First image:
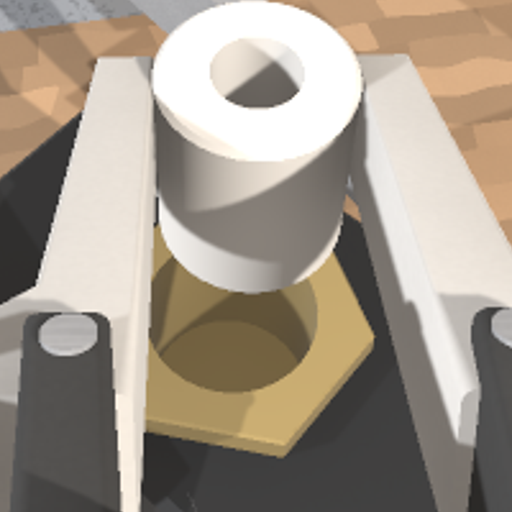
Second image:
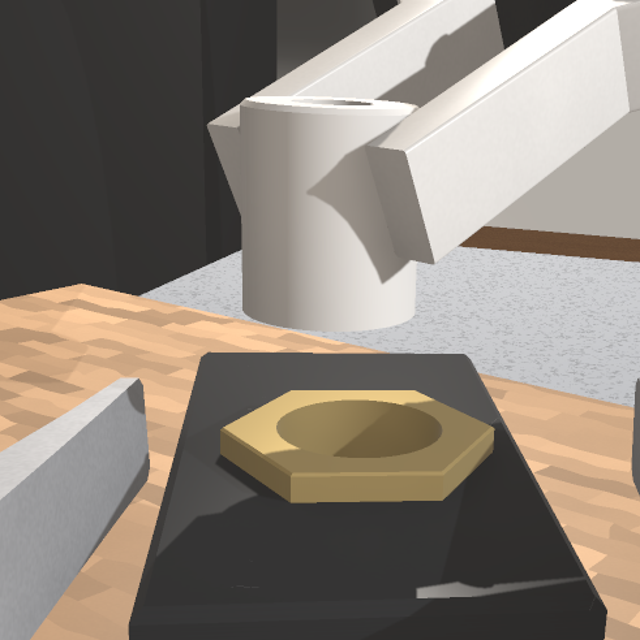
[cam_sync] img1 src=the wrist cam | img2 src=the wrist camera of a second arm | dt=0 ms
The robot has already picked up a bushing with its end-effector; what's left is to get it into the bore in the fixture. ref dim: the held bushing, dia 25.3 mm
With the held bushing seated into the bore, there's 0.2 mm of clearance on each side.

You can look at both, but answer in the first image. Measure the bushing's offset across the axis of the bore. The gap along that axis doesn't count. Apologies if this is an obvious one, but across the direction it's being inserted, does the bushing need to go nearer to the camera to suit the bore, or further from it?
nearer

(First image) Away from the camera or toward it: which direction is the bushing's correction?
Toward the camera.

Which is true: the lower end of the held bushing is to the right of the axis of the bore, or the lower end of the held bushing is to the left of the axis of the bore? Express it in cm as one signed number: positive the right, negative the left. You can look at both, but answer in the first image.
0.21

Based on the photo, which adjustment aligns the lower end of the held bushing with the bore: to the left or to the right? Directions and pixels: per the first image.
left
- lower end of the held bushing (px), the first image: (250, 211)
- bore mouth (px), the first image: (231, 309)
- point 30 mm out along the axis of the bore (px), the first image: (235, 193)
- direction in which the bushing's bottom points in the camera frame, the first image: [0.00, 0.70, 0.72]
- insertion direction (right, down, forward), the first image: [0.00, 0.70, 0.72]
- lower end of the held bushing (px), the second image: (329, 308)
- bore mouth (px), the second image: (360, 426)
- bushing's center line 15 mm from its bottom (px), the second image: (330, 207)
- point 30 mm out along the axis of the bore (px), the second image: (364, 234)
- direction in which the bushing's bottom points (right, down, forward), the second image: [-0.05, 0.95, 0.31]
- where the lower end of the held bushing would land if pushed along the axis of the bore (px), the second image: (328, 429)
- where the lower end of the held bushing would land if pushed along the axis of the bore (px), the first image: (246, 282)

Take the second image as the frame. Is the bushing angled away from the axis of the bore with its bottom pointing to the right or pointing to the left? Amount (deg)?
0.0 degrees
